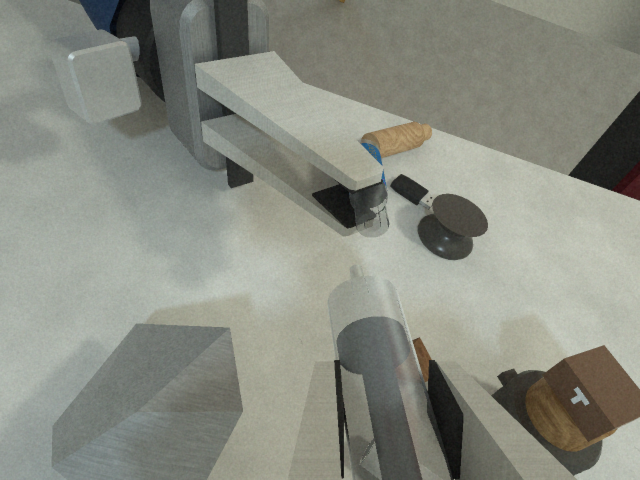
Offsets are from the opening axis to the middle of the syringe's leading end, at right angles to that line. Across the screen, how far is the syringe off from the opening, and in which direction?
8.2 mm to the left

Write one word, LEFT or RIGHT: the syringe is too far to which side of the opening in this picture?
LEFT

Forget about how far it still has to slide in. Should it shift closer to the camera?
No

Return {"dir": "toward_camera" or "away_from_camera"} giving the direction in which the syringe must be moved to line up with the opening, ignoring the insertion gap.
{"dir": "away_from_camera"}

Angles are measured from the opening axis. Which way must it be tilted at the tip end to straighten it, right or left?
right

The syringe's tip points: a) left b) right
a
